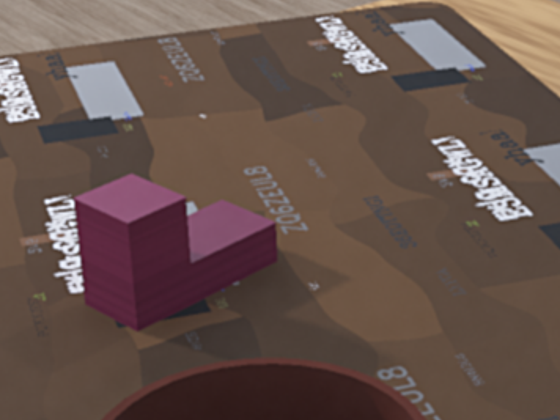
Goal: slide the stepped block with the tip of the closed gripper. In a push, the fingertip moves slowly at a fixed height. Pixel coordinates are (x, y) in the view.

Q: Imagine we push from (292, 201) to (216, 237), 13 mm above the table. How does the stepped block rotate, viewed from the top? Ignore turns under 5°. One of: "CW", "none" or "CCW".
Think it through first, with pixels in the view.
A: In the view, it goes mostly left.
The center of mass is at (163, 251). Projected to the push's height, it's at (164, 261).
The push's line passes through the center of mass.
Pushing left, through the center of mass, slides it with almost no turn.
Answer: none
